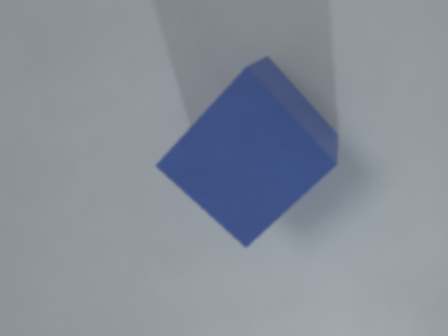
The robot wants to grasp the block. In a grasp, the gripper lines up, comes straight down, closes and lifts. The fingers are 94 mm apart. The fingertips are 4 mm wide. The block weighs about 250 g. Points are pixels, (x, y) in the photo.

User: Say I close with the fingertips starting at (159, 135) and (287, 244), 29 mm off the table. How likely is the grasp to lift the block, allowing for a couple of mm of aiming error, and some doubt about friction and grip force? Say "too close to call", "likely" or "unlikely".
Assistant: too close to call
